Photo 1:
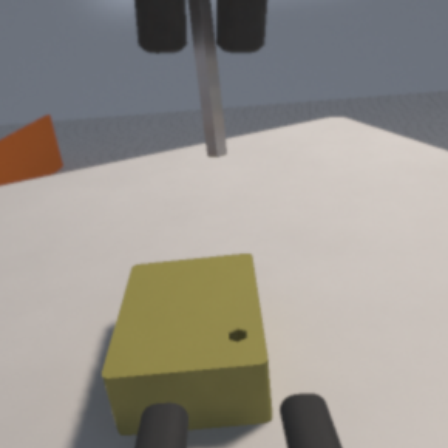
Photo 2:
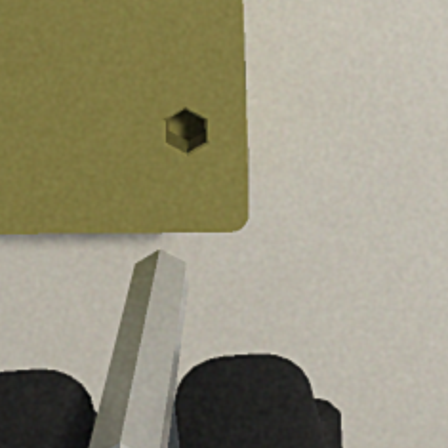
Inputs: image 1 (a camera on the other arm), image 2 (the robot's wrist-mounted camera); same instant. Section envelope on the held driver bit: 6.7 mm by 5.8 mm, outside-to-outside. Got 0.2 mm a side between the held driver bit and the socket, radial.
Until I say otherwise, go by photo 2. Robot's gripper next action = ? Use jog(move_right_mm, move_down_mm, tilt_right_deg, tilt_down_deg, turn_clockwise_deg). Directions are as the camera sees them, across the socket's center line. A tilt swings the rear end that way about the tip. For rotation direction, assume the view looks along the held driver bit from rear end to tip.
jog(-0.1, 0.0, 0, 1, 1)
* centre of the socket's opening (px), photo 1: x=237, y=334
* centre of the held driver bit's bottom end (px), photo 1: x=217, y=154
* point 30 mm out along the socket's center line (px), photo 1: x=228, y=259
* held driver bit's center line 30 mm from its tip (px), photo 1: x=204, y=43
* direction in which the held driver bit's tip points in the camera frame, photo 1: [0.11, 0.89, 0.44]
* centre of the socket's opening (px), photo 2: x=185, y=132
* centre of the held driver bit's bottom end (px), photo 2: x=161, y=276
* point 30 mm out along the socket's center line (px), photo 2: x=176, y=187
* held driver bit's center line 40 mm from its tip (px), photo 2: x=131, y=434
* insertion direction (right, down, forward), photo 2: [0.11, -0.11, 0.99]
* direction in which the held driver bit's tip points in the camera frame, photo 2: [0.12, -0.10, 0.99]
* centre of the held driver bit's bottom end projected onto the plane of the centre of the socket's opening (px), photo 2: x=186, y=132
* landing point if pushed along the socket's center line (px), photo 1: x=237, y=334
